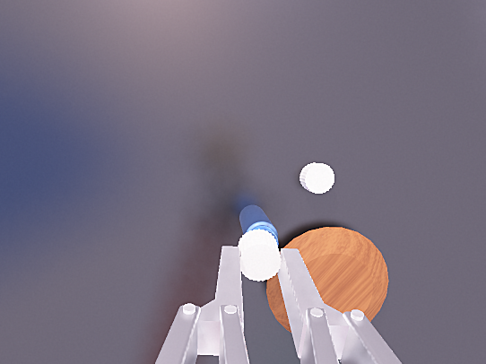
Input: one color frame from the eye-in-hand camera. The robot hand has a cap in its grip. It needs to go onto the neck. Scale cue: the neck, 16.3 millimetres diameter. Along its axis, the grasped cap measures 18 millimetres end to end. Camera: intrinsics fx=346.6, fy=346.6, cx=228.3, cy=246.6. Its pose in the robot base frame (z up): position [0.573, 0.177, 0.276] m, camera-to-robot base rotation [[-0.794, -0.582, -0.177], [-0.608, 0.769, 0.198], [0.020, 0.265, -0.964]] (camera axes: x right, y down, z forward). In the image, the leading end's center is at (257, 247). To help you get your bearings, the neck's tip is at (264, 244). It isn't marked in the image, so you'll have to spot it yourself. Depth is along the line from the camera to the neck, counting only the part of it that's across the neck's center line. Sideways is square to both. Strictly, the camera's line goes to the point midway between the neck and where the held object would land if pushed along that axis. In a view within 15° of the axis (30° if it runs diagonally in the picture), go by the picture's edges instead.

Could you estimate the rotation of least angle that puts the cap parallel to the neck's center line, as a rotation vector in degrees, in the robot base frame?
[10, 6, 0]
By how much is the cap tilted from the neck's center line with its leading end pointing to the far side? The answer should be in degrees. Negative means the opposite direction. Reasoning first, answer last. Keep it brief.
Leading end at (257, 247)
10 mm back along its center line: (258, 255)
If it were straight, that would be at (259, 252)
The difference has a component of 3.1 px to the far side
At about 1.8 px/mm, that's 3.1 / 1.8 = 1.7 mm
Its tail end leans asin(1.7 / 10) = 10° that way, so its leading end points to the near side
Final answer: -10
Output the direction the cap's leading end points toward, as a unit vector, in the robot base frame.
[0.10, -0.17, -0.98]
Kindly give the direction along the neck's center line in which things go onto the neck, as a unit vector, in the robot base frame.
[0.00, 0.00, -1.00]
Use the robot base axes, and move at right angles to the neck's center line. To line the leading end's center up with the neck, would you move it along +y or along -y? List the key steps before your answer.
Move right ≈ 4.3 mm, along [-0.49, -0.87, 0.00]
Move to the far side ≈ 1.9 mm, along [-0.87, 0.49, 0.00]
y: 4.3 × -0.87 + 1.9 × 0.49 = -2.8 mm
Final answer: -y
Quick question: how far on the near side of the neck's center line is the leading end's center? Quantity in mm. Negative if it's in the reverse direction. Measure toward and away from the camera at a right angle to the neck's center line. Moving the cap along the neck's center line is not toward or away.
1.9
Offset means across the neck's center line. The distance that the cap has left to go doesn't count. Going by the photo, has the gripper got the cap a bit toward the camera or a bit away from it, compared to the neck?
A bit toward the camera, 1.9 mm.
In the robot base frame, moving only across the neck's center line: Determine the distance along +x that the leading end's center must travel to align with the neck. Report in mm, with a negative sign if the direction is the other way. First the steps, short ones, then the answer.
Move right ≈ 4.3 mm, along [-0.49, -0.87, 0.00]
Move to the far side ≈ 1.9 mm, along [-0.87, 0.49, 0.00]
x: 4.3 × -0.49 + 1.9 × -0.87 = -3.8 mm
Final answer: -3.8
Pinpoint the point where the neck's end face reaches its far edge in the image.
(269, 256)
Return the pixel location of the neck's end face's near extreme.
(259, 231)
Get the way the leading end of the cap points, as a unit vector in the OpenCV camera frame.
[0.00, -0.45, 0.89]
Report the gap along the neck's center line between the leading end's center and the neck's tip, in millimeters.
6.0
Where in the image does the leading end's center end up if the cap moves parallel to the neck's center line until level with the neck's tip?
(256, 244)
